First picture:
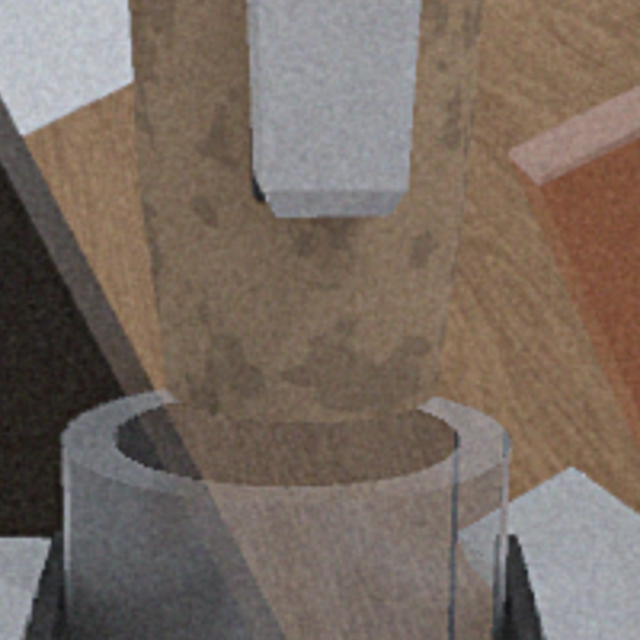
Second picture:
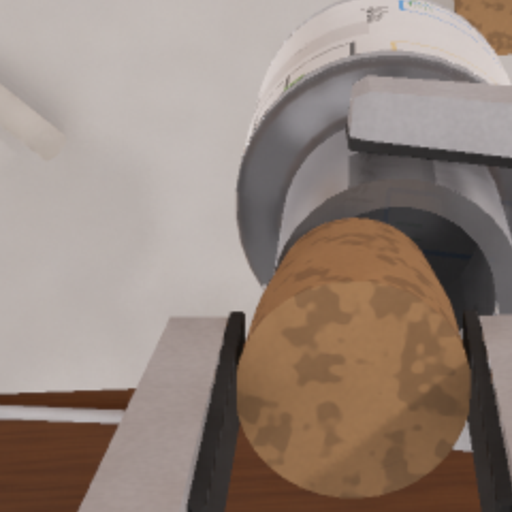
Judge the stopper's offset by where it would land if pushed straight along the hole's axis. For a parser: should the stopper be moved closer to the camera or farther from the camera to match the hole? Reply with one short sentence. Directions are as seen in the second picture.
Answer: It should be moved farther from the camera.
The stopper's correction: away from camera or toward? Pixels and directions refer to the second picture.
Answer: Away from the camera.
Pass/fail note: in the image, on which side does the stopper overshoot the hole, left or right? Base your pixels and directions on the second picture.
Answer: Left
